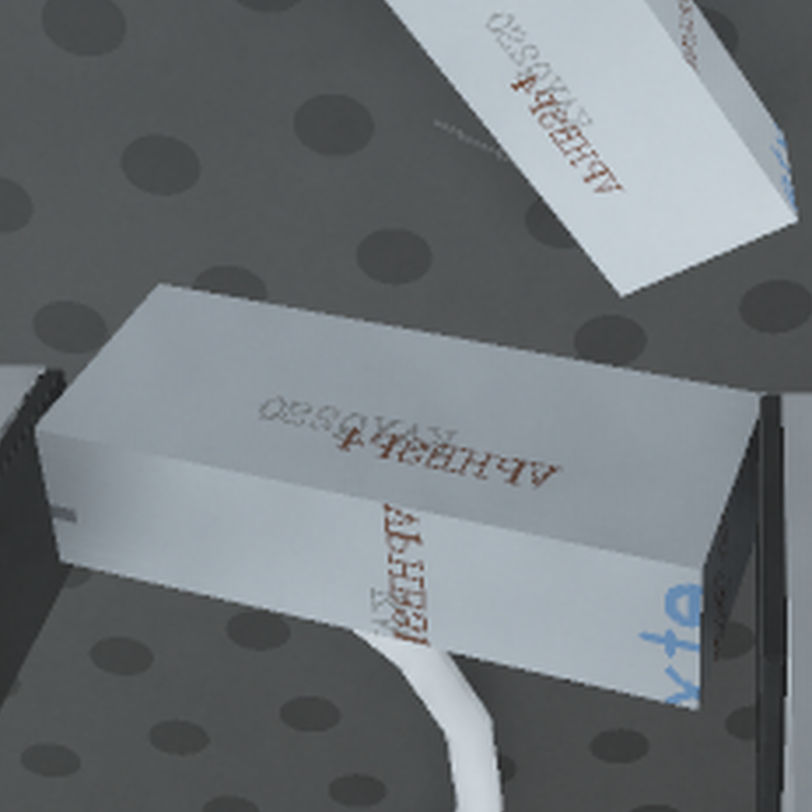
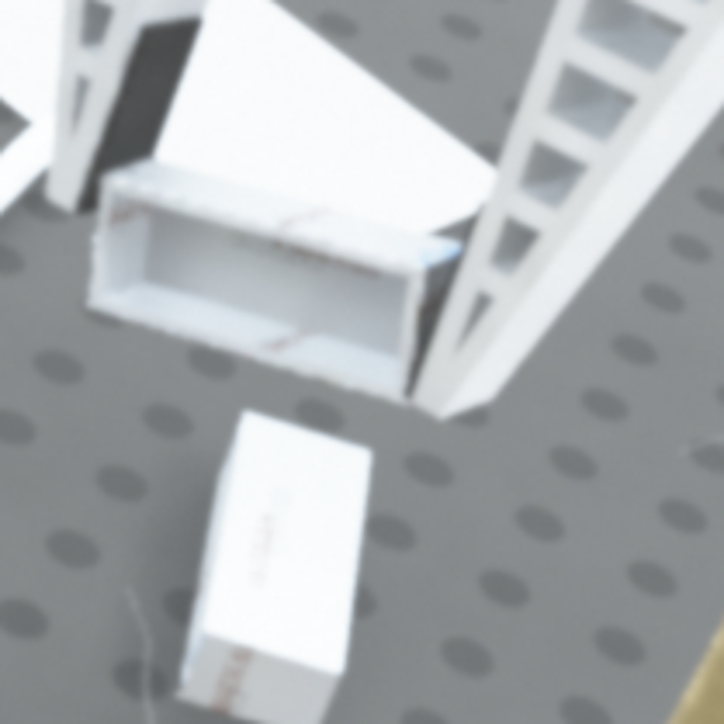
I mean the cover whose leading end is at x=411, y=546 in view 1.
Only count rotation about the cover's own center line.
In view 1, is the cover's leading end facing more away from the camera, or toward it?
Away
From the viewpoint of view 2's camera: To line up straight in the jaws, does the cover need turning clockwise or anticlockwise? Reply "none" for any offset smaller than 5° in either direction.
Clockwise
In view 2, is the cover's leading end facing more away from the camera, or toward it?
Toward
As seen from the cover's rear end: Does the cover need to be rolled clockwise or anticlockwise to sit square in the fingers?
Anticlockwise
